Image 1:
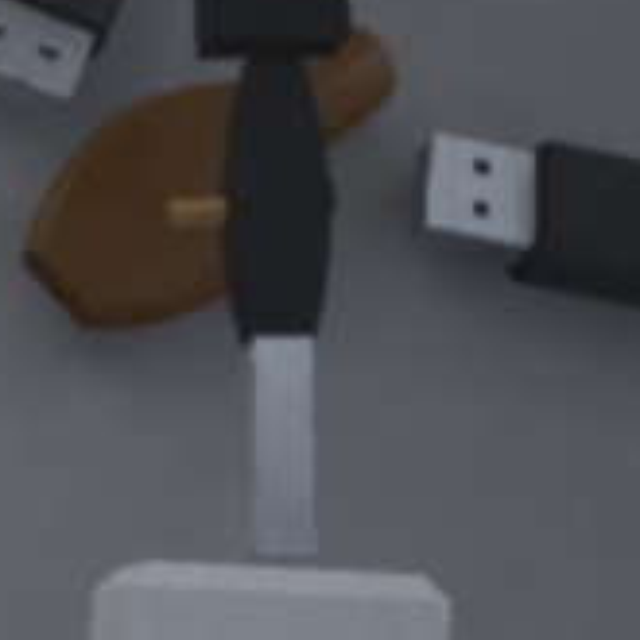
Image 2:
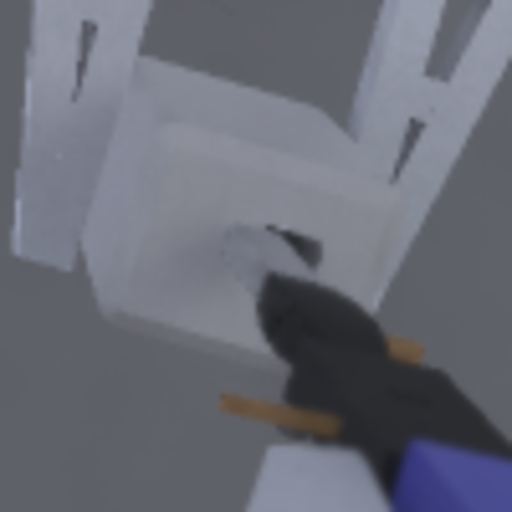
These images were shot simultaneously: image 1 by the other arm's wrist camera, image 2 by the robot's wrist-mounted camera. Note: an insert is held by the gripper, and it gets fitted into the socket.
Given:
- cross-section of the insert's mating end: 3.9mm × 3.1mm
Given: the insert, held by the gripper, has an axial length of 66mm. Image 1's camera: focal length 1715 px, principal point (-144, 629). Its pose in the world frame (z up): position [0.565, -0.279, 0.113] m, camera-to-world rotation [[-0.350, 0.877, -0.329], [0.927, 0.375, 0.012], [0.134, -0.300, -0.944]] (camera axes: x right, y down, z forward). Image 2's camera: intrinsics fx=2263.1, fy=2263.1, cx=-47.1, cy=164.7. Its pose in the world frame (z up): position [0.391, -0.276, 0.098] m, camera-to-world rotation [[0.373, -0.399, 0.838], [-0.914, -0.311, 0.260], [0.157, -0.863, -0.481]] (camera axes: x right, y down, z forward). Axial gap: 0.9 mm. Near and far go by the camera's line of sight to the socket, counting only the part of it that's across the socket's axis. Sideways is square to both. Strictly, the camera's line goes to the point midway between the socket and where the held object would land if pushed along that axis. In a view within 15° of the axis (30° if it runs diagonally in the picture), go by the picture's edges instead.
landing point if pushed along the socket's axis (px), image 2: (248, 240)
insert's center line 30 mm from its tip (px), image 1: (271, 36)
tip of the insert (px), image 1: (281, 556)
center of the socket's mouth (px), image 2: (286, 253)
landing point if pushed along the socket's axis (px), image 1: (281, 572)
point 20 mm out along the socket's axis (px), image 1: (250, 223)
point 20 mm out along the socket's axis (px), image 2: (339, 336)

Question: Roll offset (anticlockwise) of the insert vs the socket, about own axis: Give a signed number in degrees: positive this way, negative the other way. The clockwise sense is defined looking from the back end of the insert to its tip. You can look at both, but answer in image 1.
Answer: 1.8
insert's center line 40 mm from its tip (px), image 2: (417, 452)

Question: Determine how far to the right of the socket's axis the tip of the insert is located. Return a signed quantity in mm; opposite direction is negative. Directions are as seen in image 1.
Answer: 3

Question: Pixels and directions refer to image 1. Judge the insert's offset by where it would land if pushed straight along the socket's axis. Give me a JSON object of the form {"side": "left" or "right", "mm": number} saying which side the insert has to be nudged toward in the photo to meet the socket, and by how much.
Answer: {"side": "left", "mm": 3}
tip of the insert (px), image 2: (250, 243)
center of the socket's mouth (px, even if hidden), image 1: (233, 570)

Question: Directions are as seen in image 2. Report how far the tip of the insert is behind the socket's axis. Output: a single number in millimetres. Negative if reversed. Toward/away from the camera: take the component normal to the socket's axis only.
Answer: -2

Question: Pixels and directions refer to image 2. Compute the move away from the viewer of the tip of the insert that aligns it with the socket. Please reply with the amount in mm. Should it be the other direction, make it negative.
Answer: 2

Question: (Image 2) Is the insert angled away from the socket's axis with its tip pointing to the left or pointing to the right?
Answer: left

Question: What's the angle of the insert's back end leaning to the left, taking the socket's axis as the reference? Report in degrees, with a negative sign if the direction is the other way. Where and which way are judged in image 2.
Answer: -2.6
